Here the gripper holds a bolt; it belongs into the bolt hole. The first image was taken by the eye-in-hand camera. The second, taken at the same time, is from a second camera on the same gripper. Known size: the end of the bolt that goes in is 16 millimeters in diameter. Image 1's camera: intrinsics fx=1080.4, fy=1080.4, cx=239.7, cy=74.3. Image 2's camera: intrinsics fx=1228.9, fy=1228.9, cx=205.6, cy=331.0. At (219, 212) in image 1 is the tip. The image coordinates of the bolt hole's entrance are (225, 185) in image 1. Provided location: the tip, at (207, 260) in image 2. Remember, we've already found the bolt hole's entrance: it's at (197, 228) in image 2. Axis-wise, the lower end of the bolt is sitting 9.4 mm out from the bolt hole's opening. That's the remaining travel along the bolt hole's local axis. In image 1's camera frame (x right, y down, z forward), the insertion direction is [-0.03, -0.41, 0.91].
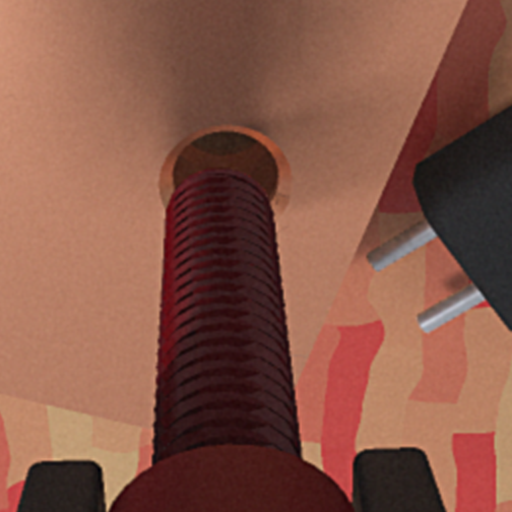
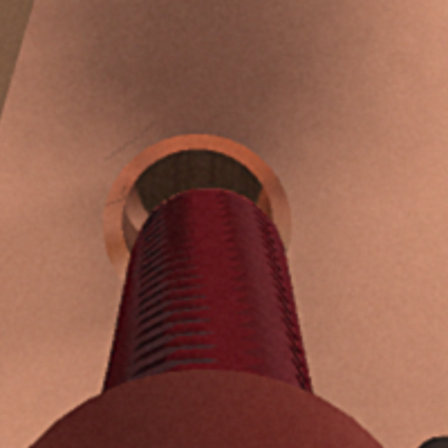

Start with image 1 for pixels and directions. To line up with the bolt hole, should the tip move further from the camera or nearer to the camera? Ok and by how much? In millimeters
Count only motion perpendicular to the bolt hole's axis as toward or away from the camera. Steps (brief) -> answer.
Image 1: tip at (219, 212), bolt hole at (225, 185)
Image 2: tip at (207, 260), bolt hole at (197, 228)
Let g be the gap along the axis, d the offset away from image 1's camera, and s the offset to the right in image 1
s ≈ -1.1 mm
In image 1 it looks 4.0 mm out along the axis: 0.5 g + 0.87 d + 0.01 s = 4.0
In image 2 it looks 3.2 mm out along the axis: 0.27 g - 0.96 d + 0.04 s = 3.2
Solving: g = 9.3 mm, d = -0.8 mm
So: further, 0.8 mm
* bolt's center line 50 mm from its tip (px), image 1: (227, 464)
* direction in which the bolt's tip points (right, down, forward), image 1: [-0.04, -0.41, 0.91]
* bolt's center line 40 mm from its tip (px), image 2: (207, 422)
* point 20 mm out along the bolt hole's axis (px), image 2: (195, 285)
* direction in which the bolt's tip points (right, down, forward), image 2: [0.00, -0.35, 0.94]
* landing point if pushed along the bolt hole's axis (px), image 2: (207, 235)
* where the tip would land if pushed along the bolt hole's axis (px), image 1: (218, 180)
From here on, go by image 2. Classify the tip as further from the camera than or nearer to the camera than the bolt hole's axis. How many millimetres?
further, 0.8 mm
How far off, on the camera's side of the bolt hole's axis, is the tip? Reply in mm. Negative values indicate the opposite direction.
-0.8
